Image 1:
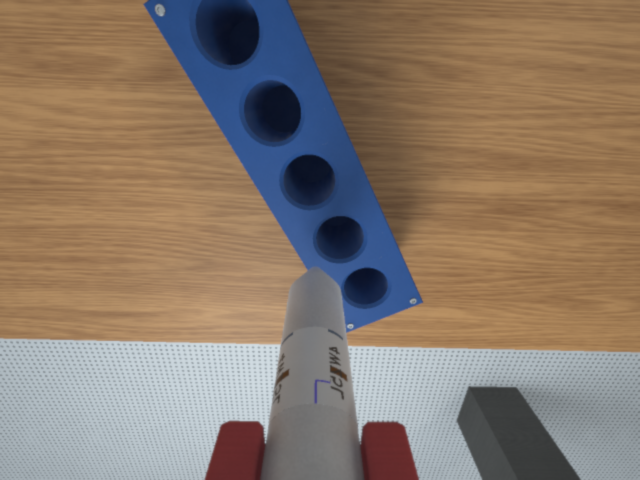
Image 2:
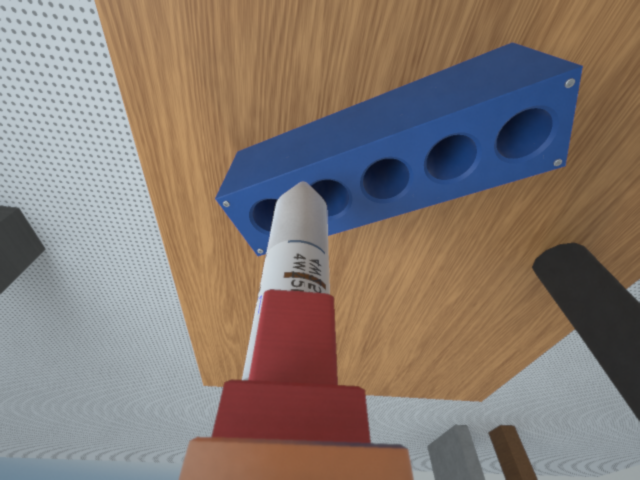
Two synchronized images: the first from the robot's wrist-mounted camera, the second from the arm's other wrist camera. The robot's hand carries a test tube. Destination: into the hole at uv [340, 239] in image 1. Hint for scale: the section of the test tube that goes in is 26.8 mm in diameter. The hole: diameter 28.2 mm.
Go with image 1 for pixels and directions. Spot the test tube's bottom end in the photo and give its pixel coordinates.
(315, 271)

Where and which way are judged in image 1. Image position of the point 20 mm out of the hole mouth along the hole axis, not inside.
(342, 255)

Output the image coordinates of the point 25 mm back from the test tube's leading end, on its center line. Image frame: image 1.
(315, 297)

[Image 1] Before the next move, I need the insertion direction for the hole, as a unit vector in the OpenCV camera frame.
[-0.01, -0.42, 0.91]

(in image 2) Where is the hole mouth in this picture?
(327, 200)

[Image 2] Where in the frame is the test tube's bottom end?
(303, 186)

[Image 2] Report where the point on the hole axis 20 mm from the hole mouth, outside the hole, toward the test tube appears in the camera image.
(327, 219)

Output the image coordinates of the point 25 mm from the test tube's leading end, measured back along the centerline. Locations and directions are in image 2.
(301, 212)

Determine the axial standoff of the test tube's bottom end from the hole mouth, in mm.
9.6

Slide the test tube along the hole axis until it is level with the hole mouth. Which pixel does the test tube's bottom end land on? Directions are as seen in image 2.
(304, 178)

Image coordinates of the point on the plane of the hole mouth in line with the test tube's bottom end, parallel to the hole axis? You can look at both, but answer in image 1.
(315, 263)

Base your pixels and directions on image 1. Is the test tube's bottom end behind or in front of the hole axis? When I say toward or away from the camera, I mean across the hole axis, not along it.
behind

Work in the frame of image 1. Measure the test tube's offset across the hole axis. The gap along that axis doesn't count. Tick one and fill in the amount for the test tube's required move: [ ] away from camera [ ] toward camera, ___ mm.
Toward camera, 14.7 mm

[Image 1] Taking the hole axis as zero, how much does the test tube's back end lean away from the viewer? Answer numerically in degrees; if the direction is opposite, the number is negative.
0.0

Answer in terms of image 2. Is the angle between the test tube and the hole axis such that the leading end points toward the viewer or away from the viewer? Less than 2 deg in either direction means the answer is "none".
none
